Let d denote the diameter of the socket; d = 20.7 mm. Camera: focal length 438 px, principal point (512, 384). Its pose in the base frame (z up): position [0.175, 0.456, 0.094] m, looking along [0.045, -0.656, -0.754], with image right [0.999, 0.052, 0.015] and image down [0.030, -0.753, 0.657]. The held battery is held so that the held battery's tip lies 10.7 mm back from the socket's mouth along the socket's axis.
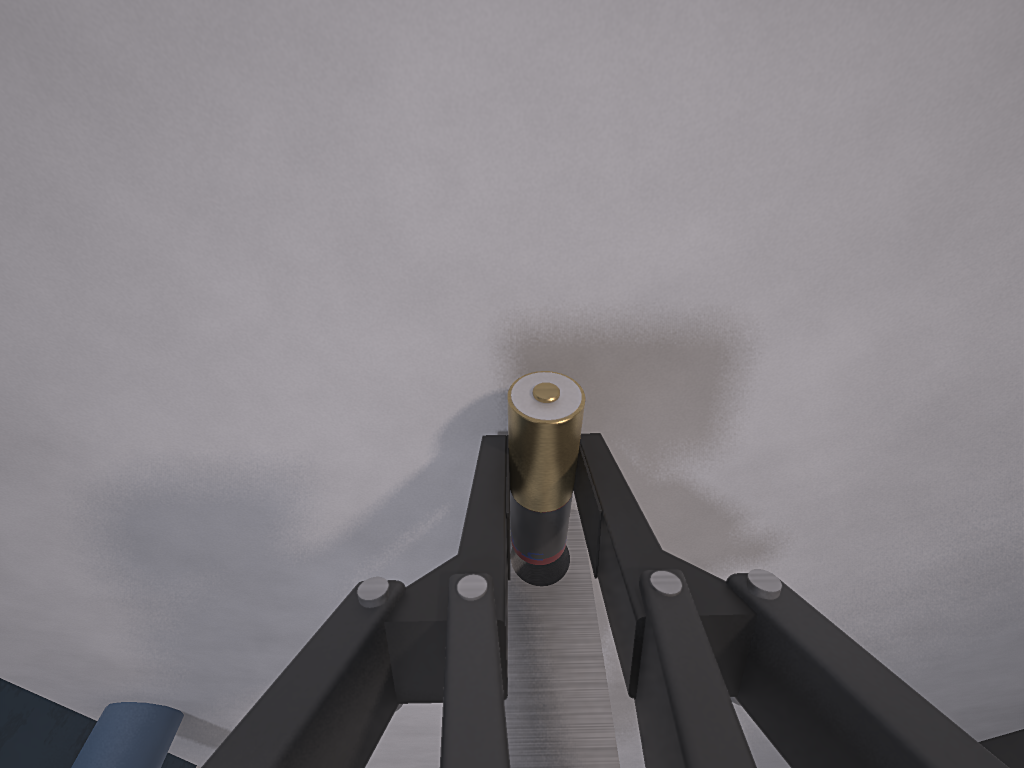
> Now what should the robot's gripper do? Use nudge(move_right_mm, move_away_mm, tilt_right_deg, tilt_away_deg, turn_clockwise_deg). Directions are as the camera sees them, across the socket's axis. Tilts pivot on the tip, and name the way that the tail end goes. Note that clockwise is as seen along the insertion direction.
nudge(0.9, -0.4, 0, 0, 0)
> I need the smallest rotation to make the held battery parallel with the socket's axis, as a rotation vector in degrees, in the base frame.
[0, 0, 0]
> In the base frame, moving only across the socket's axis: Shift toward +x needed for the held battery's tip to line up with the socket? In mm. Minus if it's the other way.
0.8
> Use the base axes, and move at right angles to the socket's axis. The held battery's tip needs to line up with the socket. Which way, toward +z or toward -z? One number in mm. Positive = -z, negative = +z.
-0.5
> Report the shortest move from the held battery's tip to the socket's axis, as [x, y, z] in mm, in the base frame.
[0.8, 0.1, 0.5]
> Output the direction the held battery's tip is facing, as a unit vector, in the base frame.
[0.06, -1.00, 0.00]
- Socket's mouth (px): (540, 556)
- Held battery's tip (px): (538, 539)
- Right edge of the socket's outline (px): (570, 559)
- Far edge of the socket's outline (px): (541, 529)
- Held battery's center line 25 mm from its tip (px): (540, 494)
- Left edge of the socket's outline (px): (510, 553)
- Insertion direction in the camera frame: [0.01, 0.75, 0.66]
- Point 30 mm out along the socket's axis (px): (543, 507)
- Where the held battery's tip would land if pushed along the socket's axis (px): (537, 555)
